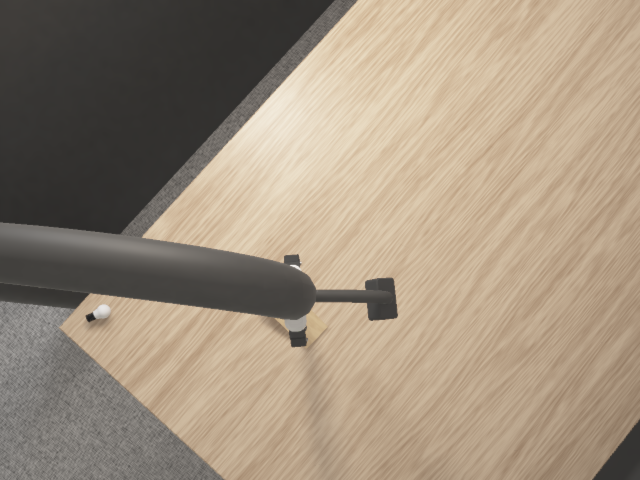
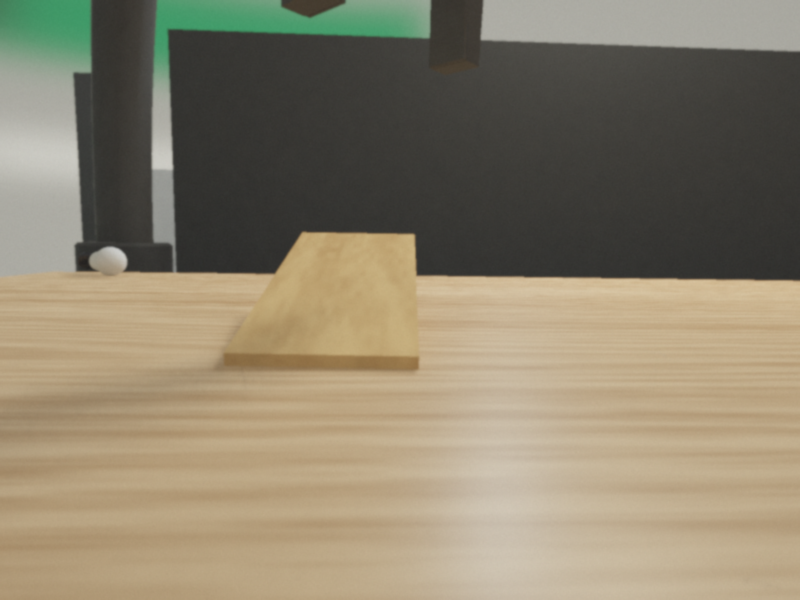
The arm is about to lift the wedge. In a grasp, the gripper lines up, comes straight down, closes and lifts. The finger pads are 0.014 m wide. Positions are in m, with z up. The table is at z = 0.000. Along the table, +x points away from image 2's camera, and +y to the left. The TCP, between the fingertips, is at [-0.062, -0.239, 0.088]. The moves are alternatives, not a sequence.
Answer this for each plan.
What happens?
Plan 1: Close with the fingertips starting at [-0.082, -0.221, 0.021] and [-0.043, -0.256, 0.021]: It slips out as the fingers close.
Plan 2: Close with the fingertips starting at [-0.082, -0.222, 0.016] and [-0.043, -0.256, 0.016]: It slips out of the fingers as they lift.
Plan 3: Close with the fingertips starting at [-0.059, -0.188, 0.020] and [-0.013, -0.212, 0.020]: It slips out as the fingers close.
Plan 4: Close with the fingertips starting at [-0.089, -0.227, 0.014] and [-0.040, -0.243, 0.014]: A finger hits the wedge on the way in.
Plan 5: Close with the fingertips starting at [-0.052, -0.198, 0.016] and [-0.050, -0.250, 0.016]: It's held firmly, and lifts cleanly.
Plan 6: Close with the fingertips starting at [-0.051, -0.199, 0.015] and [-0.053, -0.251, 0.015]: It's held firmly, and lifts cleanly.
